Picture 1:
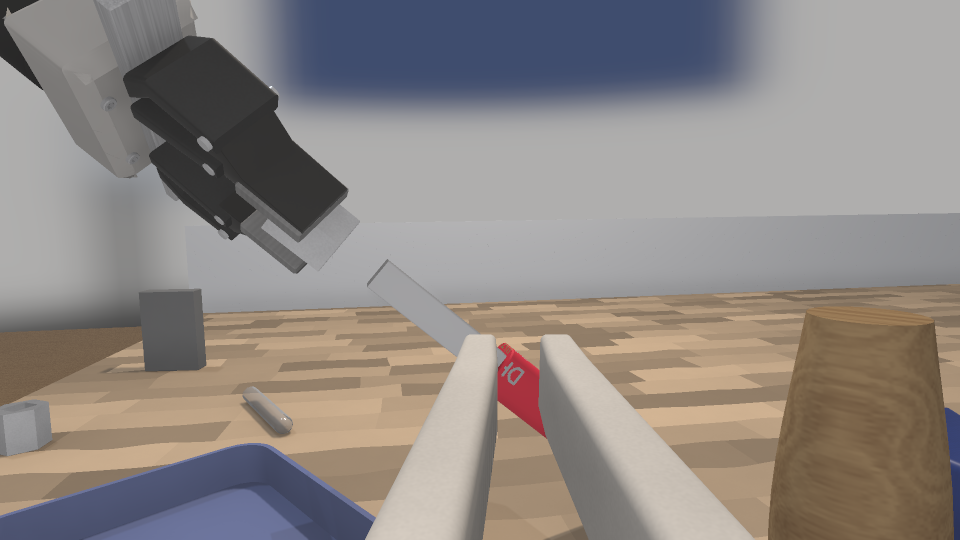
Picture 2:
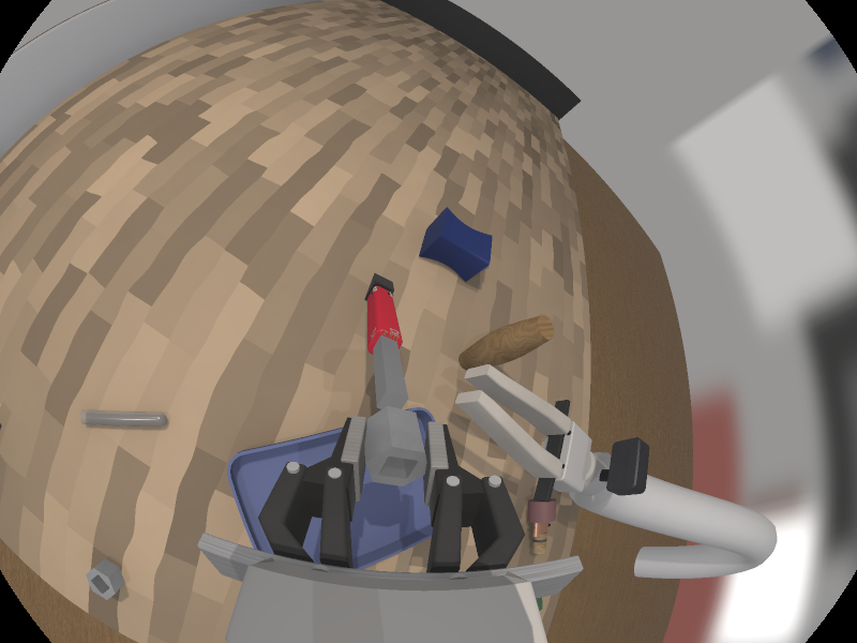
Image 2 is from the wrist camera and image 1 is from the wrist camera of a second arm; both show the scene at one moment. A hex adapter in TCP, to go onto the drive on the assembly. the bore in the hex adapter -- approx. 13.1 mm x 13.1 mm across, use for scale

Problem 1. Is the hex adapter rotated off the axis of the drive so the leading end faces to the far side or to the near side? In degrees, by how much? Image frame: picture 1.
0°
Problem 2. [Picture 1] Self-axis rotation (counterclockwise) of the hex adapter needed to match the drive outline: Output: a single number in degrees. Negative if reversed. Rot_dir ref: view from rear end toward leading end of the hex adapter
-7
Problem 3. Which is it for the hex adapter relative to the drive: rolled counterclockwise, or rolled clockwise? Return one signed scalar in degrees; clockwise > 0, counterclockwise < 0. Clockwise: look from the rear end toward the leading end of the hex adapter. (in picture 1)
-7
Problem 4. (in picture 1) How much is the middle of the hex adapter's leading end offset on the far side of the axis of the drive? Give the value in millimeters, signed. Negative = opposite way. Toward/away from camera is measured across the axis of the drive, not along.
1.3
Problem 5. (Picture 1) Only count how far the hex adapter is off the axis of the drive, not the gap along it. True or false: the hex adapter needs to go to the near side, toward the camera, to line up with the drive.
True
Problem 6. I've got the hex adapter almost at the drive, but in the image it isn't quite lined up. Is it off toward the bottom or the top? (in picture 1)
bottom
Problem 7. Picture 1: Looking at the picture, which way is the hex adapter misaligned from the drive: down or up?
Down
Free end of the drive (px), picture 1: (377, 272)
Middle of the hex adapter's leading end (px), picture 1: (339, 247)
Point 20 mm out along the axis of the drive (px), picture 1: (335, 239)
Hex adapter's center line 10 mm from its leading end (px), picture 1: (317, 230)
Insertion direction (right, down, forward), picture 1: [0.75, 0.63, 0.22]
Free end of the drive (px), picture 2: (392, 402)
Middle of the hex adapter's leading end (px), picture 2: (392, 427)
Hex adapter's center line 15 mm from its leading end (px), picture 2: (395, 450)
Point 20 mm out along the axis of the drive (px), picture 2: (396, 429)
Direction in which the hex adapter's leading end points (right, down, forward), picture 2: [-0.18, -0.42, 0.89]
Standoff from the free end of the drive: 17.3 mm
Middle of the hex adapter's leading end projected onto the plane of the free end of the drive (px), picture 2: (389, 404)
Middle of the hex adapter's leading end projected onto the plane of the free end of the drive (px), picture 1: (374, 275)
